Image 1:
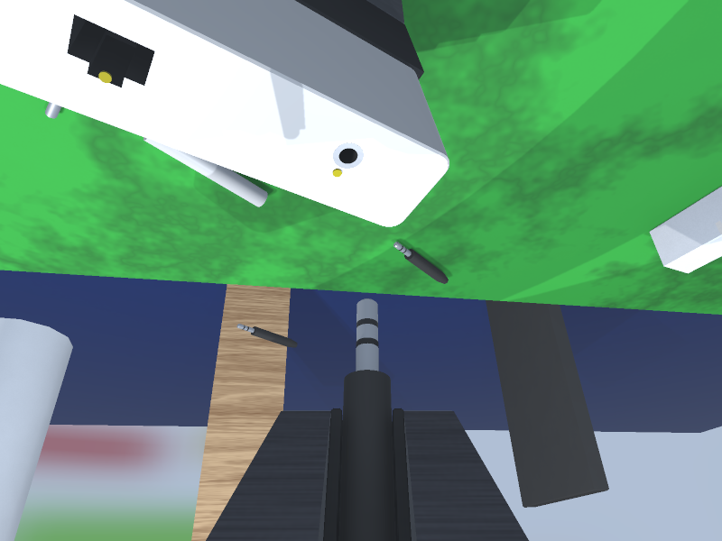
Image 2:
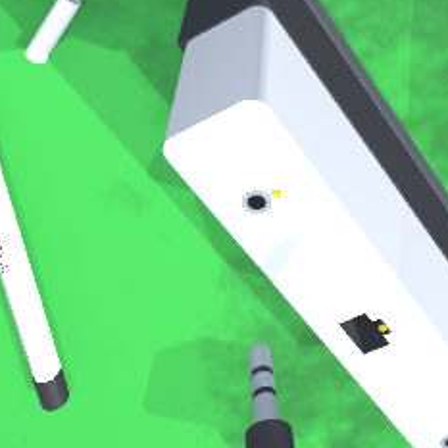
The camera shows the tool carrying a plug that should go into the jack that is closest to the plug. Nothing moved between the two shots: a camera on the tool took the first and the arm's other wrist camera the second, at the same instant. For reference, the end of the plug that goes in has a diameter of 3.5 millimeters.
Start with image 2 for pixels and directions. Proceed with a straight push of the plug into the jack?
Not yet. Tilt the plug's rear end 8 degrees left, pivoting on its tip. Shift the plug 2 mm left and 2 mm away from the camera. Then slide it straight in.

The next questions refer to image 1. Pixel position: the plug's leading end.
(367, 302)

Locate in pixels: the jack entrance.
(348, 156)

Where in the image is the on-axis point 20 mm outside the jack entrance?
(359, 221)

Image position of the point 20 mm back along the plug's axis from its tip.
(367, 419)

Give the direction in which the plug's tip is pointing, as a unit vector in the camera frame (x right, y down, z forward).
[0.00, -0.79, 0.61]

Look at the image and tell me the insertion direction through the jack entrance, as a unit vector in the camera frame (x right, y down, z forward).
[-0.13, -0.76, 0.64]

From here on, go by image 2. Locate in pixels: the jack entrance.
(256, 202)

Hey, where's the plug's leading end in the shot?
(259, 349)

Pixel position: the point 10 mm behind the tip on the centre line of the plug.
(265, 407)

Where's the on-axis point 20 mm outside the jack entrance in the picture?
(252, 279)

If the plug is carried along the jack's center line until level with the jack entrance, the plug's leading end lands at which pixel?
(265, 193)

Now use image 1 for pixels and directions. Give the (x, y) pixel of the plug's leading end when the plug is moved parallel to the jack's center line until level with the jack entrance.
(345, 167)

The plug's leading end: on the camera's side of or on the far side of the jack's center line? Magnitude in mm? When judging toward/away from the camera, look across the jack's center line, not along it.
3 mm to the far side

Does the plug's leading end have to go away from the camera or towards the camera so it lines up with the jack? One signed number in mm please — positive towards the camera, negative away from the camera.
+3

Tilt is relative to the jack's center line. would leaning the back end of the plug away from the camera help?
no

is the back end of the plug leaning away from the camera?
yes
